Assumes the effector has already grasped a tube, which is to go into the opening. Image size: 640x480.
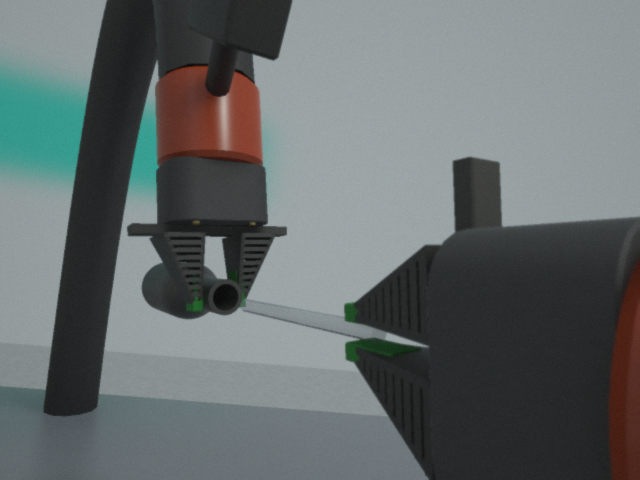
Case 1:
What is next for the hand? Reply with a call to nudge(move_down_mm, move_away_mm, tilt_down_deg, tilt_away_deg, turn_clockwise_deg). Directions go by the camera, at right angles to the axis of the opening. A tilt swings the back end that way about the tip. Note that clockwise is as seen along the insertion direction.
nudge(-2.2, -0.6, 0, 0, 0)

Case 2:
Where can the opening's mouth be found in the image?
(225, 297)

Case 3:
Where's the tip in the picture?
(246, 305)

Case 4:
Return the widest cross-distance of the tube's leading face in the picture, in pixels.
13

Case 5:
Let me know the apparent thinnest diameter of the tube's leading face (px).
12

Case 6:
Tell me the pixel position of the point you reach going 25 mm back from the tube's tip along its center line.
(268, 310)

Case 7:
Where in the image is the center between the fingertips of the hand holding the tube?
(359, 329)

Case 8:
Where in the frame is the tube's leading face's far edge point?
(251, 306)

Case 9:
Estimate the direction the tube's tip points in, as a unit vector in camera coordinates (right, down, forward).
[-0.57, 0.04, 0.82]

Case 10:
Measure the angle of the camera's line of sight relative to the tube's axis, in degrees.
25

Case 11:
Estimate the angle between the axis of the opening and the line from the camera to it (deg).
22

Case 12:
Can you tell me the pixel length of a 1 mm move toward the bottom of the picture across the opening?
1.8

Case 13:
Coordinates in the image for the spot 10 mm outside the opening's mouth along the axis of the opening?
(232, 298)

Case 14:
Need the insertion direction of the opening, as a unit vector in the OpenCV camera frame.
[-0.57, 0.04, 0.82]

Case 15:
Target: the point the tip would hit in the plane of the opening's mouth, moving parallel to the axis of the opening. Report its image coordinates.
(226, 301)

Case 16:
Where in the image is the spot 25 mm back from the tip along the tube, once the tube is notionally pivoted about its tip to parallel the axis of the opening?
(268, 310)

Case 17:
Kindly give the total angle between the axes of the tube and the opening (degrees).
0
